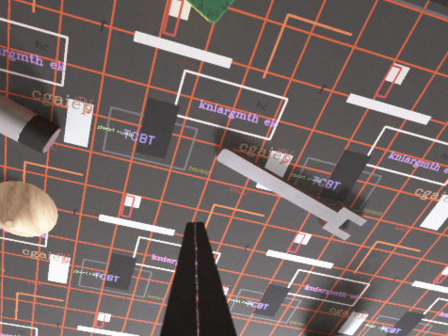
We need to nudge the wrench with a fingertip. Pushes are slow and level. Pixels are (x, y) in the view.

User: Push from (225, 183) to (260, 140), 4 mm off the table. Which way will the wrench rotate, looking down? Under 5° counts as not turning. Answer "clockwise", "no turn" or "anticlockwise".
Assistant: clockwise
